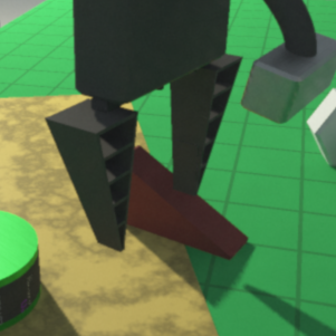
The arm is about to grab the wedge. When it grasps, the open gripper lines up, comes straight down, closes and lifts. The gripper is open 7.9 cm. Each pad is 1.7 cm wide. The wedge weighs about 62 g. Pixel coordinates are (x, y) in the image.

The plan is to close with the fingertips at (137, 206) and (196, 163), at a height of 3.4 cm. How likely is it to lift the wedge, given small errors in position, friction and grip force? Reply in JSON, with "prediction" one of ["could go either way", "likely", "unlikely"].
{"prediction": "likely"}
